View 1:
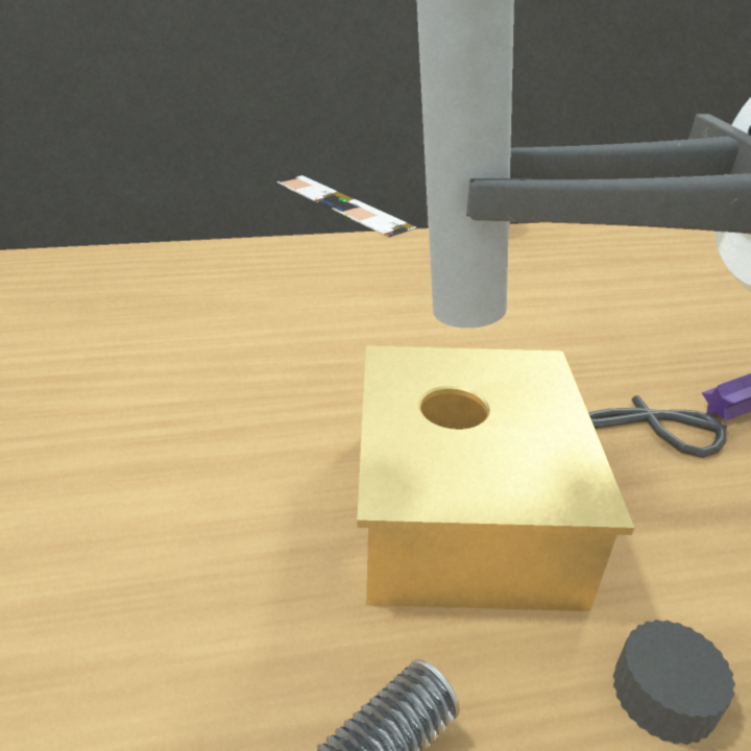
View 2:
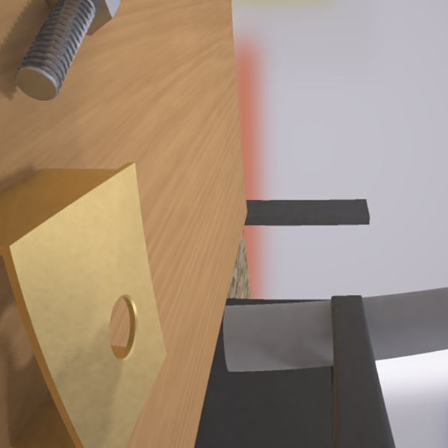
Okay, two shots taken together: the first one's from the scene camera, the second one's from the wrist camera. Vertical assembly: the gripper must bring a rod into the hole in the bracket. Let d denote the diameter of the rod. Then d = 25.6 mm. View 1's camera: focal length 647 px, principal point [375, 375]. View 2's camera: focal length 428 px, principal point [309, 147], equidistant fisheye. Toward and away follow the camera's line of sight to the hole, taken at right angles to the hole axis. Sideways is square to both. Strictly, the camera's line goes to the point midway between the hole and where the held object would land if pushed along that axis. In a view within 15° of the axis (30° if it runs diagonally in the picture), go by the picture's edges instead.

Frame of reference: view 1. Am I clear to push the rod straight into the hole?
No. Swing the rod's tail end 7° right, pivoting on its tip. Move the rod 1 mm left. Then slide it straight in.
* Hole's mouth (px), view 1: [454, 406]
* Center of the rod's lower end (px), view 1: [469, 309]
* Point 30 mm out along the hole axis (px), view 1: [461, 340]
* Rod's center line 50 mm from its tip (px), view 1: [467, 166]
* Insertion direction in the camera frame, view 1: [-0.02, 0.82, 0.57]
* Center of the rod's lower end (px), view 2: [227, 338]
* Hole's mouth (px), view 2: [124, 327]
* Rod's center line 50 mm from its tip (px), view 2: [358, 330]
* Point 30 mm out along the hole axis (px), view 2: [194, 334]
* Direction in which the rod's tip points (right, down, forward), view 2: [-0.99, 0.04, -0.10]
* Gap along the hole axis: 43 mm
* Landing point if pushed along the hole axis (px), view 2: [123, 329]
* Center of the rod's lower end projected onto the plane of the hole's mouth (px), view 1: [457, 406]
